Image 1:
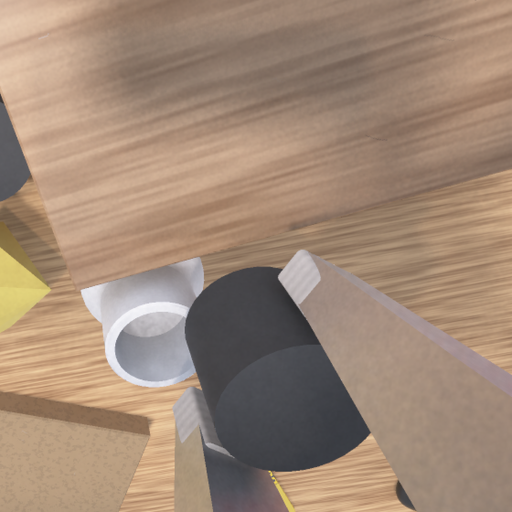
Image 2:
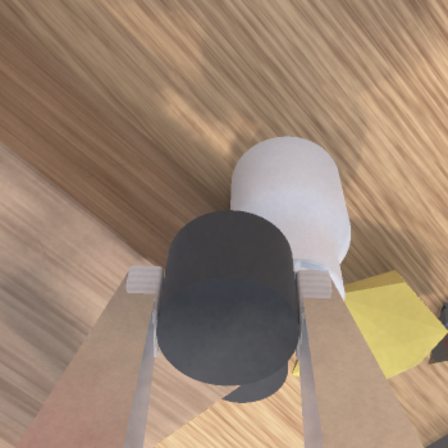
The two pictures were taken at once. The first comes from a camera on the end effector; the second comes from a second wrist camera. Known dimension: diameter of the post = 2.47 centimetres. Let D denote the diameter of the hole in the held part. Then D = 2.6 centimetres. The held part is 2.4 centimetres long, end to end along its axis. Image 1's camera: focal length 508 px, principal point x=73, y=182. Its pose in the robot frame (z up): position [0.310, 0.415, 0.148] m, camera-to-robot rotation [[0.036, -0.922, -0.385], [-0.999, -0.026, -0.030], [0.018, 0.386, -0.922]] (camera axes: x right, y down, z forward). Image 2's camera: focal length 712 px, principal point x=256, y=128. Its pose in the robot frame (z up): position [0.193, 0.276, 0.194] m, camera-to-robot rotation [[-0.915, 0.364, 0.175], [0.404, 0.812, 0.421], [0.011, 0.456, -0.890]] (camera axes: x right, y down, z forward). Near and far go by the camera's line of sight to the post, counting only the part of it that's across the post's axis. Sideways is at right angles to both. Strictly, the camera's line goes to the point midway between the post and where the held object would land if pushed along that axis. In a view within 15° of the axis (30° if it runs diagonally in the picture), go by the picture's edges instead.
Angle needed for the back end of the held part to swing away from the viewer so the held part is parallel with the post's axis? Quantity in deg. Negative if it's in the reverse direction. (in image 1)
0

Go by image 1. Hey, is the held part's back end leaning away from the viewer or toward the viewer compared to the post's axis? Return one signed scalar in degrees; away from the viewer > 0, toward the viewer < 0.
0

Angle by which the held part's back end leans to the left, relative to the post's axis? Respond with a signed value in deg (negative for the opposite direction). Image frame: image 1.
0

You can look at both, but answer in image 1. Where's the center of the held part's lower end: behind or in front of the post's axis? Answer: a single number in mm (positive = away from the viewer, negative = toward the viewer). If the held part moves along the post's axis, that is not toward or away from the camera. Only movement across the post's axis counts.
0

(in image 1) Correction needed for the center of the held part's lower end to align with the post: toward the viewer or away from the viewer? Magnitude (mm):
0 mm
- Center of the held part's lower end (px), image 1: x=252, y=324
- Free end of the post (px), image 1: x=158, y=347
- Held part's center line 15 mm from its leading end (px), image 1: x=278, y=373
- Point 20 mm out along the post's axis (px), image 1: x=176, y=418
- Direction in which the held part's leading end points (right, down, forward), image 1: [-0.02, -0.39, 0.92]
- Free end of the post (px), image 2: x=296, y=299
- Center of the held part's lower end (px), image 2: x=230, y=261
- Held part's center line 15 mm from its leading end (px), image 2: x=228, y=304
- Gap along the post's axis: 3 mm
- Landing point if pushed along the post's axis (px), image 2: x=230, y=254
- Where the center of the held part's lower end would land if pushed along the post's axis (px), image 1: x=248, y=316
